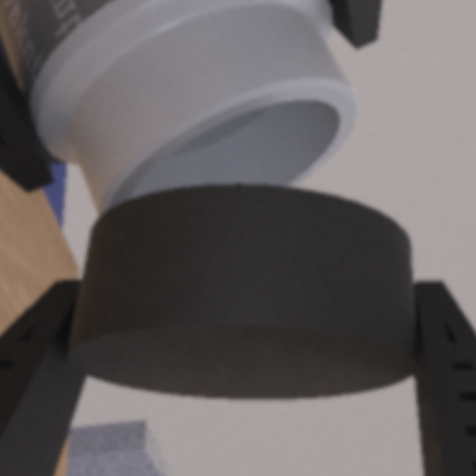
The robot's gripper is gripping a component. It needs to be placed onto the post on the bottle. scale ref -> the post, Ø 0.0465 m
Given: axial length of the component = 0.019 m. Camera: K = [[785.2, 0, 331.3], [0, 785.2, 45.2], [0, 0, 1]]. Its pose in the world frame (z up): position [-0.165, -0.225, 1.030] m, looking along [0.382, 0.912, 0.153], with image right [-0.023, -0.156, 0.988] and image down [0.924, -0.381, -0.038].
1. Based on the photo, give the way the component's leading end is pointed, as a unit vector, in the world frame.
[-0.56, 0.82, 0.12]

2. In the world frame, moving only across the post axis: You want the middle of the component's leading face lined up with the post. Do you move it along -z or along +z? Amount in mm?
2.6 mm +z

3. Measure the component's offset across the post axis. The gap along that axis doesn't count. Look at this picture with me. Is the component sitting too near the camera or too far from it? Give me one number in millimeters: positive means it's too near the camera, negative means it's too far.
-3.1 mm

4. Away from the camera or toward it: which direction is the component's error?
Away from the camera.

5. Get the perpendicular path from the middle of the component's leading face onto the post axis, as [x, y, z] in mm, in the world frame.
[-3.6, -1.2, 2.6]

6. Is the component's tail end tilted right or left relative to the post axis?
left

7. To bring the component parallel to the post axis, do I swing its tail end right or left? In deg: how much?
27 degrees right

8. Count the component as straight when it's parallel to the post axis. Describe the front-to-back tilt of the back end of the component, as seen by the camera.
Leaning toward the camera

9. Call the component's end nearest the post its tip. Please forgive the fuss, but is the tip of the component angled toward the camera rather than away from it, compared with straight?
No

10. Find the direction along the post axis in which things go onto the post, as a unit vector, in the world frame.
[-0.52, 0.77, -0.36]

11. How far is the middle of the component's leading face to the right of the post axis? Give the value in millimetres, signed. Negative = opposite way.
-3.4

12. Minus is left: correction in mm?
3.4 mm
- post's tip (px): (239,169)
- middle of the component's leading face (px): (253,247)
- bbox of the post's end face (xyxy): [107, 86, 356, 242]
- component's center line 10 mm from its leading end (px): (249,310)
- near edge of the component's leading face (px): (227,182)
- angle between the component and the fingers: 33 degrees
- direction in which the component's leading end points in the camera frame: [0.00, -0.83, 0.56]
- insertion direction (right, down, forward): [-0.46, -0.76, 0.45]
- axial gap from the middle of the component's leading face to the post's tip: 12.0 mm
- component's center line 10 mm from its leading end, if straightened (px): (279,303)
